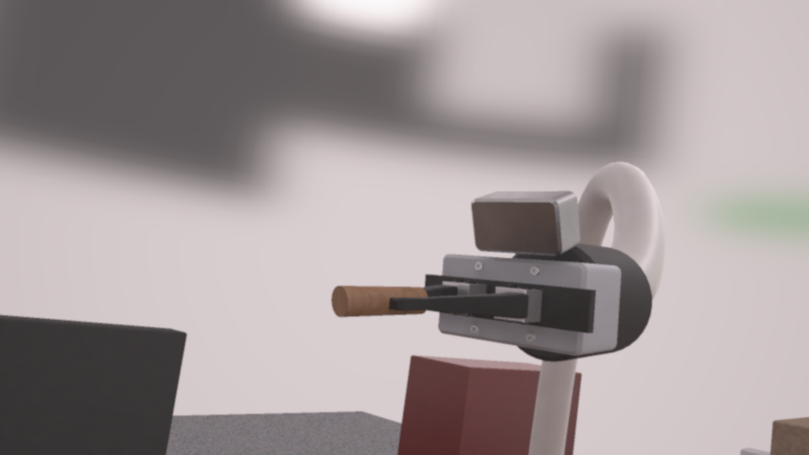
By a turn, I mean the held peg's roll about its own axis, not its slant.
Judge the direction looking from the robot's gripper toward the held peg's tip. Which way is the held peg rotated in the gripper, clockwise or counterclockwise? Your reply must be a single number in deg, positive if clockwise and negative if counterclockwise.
15
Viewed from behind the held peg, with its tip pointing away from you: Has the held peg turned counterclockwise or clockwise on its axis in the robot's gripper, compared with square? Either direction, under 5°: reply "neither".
clockwise
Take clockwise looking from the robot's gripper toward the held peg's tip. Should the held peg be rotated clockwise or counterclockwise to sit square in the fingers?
counterclockwise
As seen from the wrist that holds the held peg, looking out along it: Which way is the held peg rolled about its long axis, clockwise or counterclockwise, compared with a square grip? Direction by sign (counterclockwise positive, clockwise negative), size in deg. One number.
-15
